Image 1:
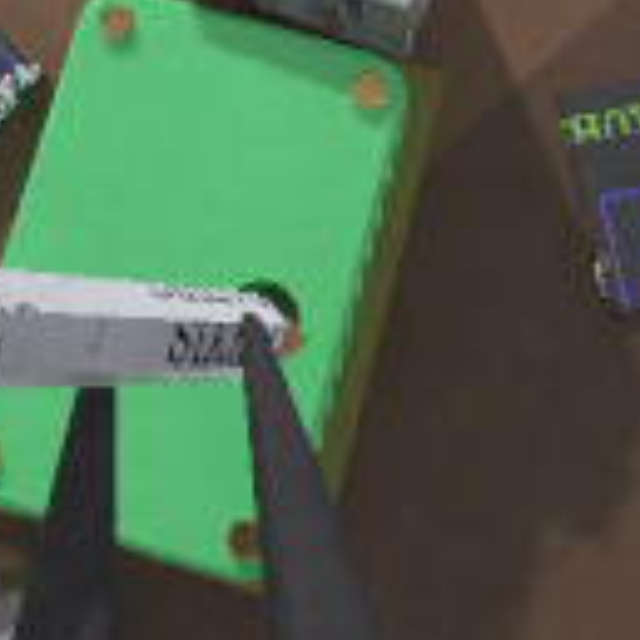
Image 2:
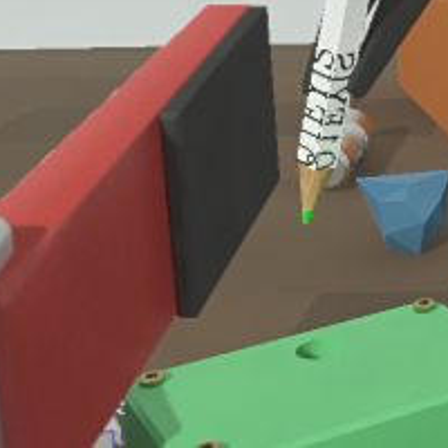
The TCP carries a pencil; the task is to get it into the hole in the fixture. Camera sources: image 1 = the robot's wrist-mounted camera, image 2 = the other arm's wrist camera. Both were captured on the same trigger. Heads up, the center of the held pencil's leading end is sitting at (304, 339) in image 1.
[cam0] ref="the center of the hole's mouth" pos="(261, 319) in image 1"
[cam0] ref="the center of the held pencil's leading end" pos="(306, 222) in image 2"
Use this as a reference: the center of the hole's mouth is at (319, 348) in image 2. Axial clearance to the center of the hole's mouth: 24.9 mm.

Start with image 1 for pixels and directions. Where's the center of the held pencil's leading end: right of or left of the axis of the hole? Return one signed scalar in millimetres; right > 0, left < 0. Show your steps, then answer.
Leading end at (304, 339), hole at (261, 319)
Gap along the axis ≈ 24.9 mm
Pushed straight in, it lands at (312, 341)
Its miss has a component of 51.0 px right
Scale that way ≈ 7.66 px/mm
Offset = 51.0 / 7.66 = 6.7 mm
Answer: 6.7

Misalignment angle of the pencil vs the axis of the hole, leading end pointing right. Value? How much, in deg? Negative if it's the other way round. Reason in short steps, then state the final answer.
Leading end at (304, 339)
50 mm back along its center line: (94, 332)
If it were straight, that would be at (279, 333)
The difference has a component of 188.4 px left
At about 11.45 px/mm, that's 188.4 / 11.45 = 16.5 mm
Its tail end leans asin(16.5 / 50) = 19° that way, so its leading end points right
Answer: 19

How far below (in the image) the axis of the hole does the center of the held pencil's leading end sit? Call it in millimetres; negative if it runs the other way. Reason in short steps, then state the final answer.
Leading end at (304, 339), hole at (261, 319)
Gap along the axis ≈ 24.9 mm
Pushed straight in, it lands at (312, 341)
Its miss has a component of 21.7 px down in the image
Scale that way ≈ 7.92 px/mm
Offset = 21.7 / 7.92 = 2.7 mm
Answer: 2.7
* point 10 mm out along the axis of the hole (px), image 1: (256, 317)
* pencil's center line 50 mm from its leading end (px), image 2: (345, 11)
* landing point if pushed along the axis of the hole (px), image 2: (310, 336)

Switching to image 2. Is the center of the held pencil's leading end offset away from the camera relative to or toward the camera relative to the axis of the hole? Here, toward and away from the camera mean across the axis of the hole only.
away
